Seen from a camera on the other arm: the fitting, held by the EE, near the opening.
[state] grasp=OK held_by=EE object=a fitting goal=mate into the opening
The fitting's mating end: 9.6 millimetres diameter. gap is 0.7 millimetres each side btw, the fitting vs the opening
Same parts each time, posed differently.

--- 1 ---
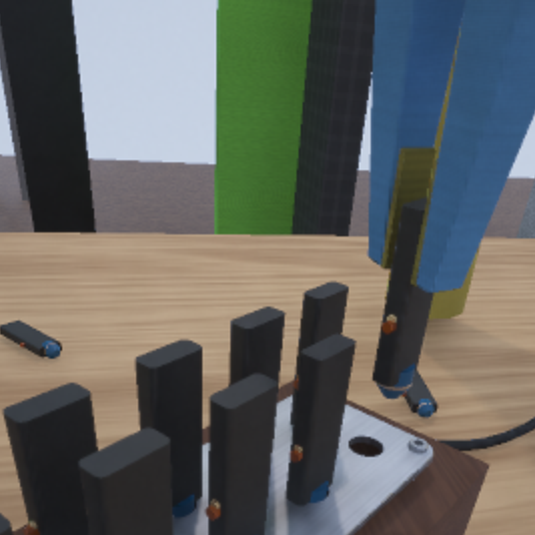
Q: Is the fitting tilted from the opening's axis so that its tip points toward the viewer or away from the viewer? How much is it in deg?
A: 0 degrees
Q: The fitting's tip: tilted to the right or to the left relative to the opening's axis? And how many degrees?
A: 1 degree right
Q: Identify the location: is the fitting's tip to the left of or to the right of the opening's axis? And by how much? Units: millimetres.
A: 4 mm right
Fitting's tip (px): (390, 395)
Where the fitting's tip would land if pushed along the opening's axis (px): (375, 462)

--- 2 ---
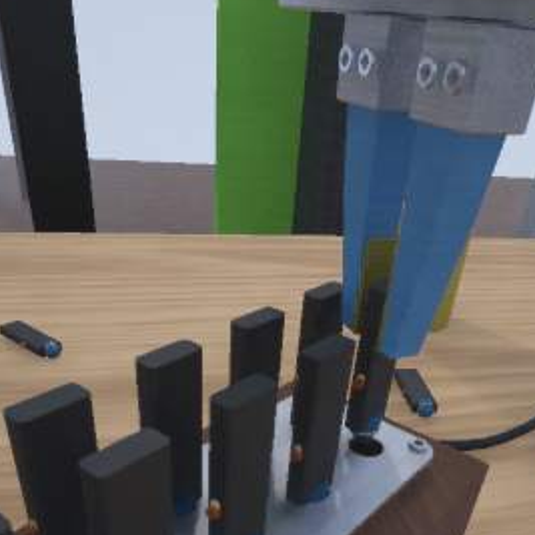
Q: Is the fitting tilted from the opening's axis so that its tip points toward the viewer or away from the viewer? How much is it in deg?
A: 0 degrees
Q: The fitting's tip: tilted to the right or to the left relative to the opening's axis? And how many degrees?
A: 0 degrees
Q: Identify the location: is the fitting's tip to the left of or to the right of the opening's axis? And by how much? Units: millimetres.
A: 2 mm left
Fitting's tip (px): (361, 437)
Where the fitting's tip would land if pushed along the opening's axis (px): (361, 438)

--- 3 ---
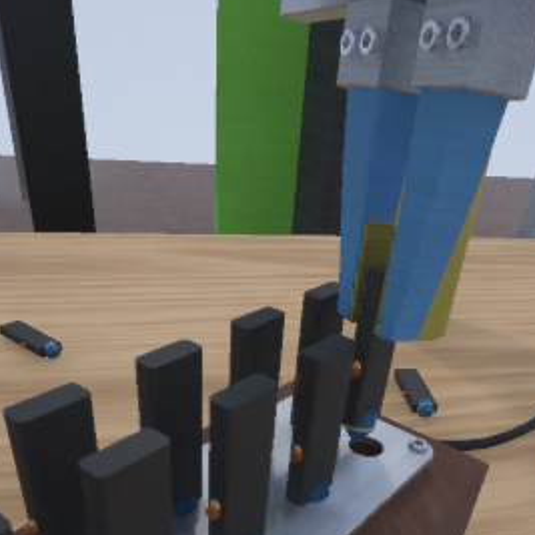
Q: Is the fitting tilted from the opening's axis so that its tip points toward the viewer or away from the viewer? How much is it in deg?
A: 8 degrees toward
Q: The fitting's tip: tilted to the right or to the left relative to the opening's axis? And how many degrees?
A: 0 degrees
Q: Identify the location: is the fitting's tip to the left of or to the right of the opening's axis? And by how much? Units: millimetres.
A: 3 mm left
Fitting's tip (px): (356, 436)
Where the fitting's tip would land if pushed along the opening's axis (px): (353, 449)

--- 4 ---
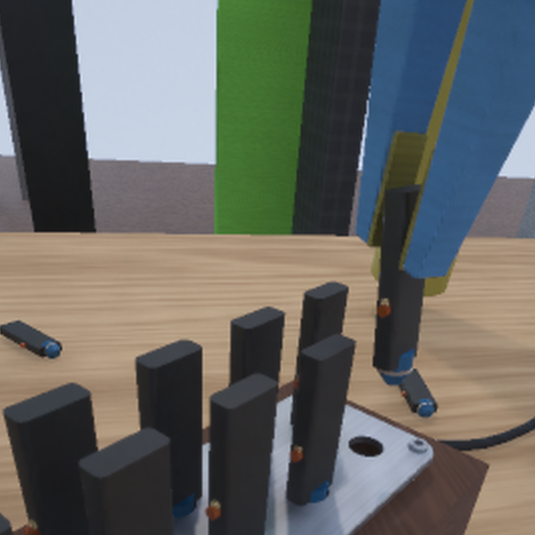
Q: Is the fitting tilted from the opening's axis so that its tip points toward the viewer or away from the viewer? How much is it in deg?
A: 4 degrees toward
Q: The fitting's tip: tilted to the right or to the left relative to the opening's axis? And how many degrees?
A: 6 degrees right
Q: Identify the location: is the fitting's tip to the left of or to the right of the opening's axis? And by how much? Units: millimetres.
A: 4 mm right
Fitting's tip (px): (392, 382)
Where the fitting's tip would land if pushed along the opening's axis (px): (377, 453)

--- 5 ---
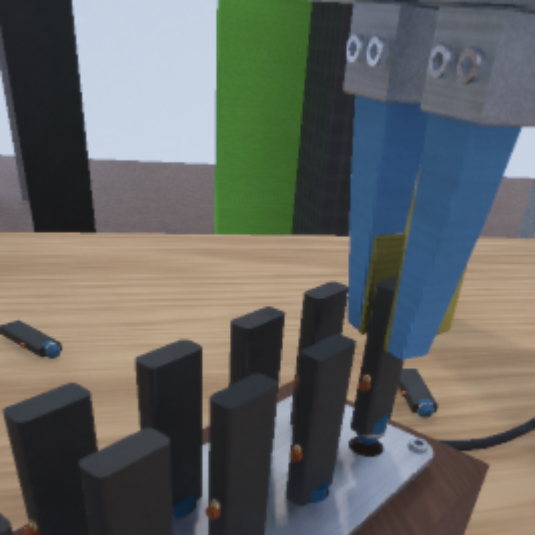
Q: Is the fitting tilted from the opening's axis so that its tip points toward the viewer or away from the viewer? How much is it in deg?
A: 0 degrees
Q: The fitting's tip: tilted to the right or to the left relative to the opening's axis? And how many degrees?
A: 0 degrees
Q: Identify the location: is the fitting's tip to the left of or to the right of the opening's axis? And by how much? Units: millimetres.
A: 0 mm
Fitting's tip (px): (367, 440)
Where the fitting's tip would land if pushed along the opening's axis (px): (366, 446)

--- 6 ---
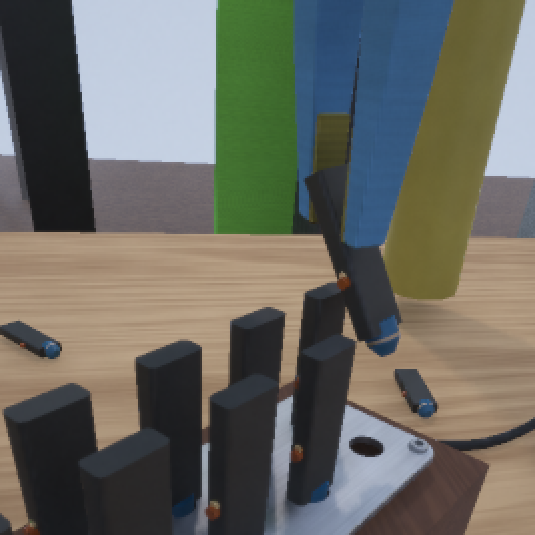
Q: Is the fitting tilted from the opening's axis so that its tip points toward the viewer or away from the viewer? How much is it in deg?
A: 14 degrees toward
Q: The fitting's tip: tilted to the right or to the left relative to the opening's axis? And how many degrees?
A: 29 degrees right
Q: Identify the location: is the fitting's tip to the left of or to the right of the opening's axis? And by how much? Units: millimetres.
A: 1 mm right
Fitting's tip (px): (387, 353)
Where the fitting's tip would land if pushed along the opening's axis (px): (368, 443)

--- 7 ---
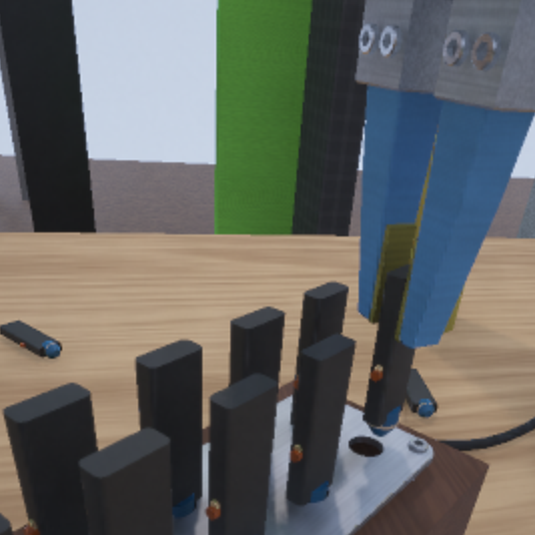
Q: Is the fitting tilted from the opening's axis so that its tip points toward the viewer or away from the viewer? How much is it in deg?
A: 2 degrees toward
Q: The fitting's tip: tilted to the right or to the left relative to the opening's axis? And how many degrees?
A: 1 degree right
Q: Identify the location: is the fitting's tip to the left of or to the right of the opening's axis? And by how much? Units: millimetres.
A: 3 mm right
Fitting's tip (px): (379, 432)
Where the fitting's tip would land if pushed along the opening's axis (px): (376, 444)

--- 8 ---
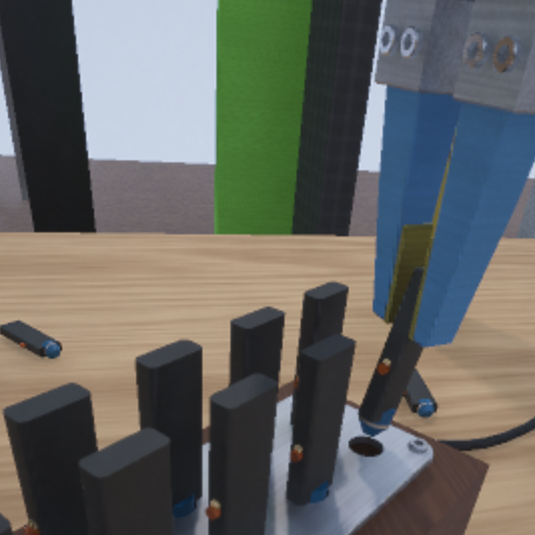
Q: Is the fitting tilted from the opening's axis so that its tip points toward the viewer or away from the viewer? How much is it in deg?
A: 9 degrees toward
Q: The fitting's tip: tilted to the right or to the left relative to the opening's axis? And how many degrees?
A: 10 degrees left
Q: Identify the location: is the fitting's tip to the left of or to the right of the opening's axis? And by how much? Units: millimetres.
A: 0 mm
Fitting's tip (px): (368, 432)
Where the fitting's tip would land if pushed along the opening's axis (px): (366, 446)
